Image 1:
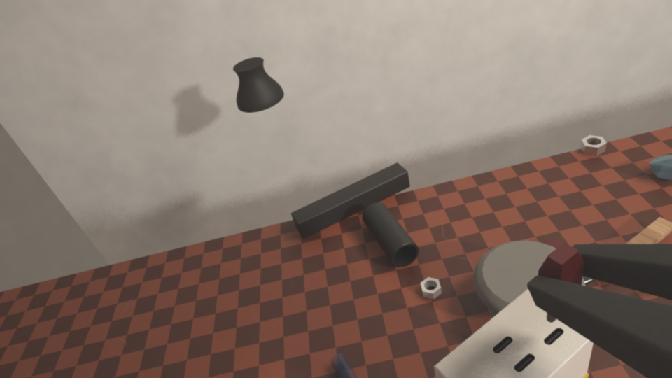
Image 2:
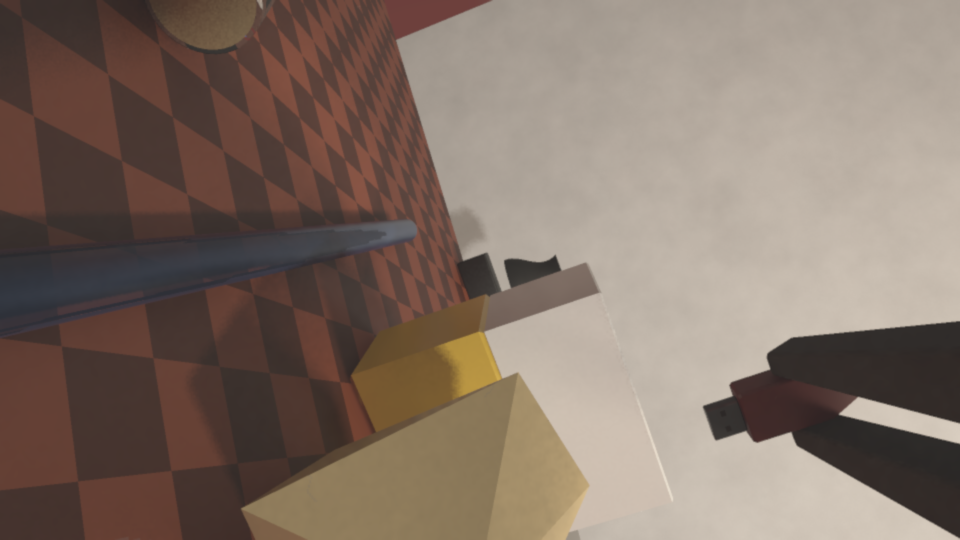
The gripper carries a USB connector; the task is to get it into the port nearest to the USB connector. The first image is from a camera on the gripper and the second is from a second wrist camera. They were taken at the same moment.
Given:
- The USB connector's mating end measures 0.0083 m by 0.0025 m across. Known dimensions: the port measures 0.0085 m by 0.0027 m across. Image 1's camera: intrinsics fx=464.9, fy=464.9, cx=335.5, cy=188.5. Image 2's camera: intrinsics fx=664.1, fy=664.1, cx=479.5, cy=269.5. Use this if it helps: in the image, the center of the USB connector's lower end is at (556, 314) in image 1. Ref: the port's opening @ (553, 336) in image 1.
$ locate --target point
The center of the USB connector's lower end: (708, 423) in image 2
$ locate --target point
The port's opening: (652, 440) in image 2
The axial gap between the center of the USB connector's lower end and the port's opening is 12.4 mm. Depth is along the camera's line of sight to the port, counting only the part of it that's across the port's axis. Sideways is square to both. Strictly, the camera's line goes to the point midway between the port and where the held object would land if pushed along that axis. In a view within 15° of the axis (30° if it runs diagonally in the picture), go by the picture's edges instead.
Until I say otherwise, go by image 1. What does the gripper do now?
It's lined up and straight, so push it straight in.
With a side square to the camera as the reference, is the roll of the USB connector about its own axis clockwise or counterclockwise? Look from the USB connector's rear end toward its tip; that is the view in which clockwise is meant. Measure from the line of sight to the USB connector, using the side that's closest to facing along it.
Clockwise
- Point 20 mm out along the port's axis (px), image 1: (558, 299)
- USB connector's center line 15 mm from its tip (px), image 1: (559, 285)
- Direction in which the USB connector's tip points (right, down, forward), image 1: [0.23, 0.75, 0.62]
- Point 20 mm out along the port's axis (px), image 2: (744, 412)
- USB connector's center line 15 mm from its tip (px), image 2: (778, 400)
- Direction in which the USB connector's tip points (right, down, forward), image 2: [-0.93, 0.35, 0.14]
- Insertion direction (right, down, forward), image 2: [-0.93, 0.33, 0.14]
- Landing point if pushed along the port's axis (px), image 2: (652, 440)
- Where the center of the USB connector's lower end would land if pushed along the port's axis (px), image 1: (553, 336)
